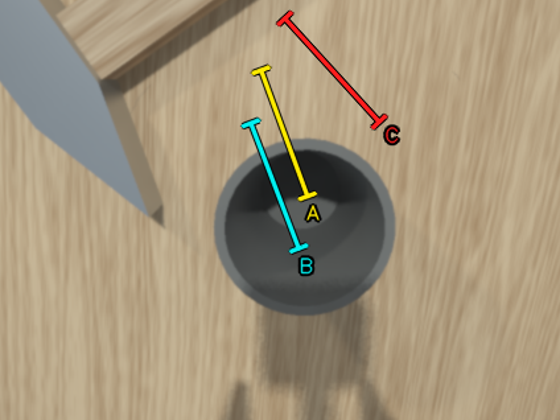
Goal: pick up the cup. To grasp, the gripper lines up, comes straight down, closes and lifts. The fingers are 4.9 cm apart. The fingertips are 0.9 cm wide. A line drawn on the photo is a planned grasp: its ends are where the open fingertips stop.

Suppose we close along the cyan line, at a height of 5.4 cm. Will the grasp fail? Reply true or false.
false
